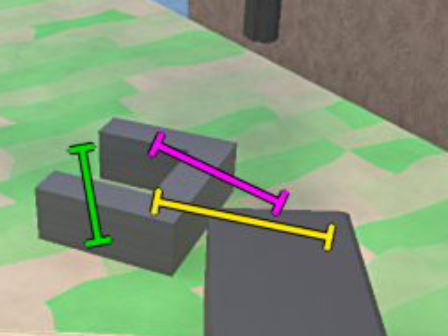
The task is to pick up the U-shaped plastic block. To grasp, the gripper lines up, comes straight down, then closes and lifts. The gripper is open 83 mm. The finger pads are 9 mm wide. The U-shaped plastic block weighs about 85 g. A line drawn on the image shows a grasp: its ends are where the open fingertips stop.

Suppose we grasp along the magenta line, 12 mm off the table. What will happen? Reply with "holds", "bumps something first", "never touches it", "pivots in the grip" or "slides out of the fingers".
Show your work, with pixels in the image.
Open fingertips: (156, 144) and (280, 202)
Way in: clear.
The fingers overlap it by 17 mm from their tips.
They meet a corner or a slope.
That's too steep for friction to hold.
Answer: slides out of the fingers
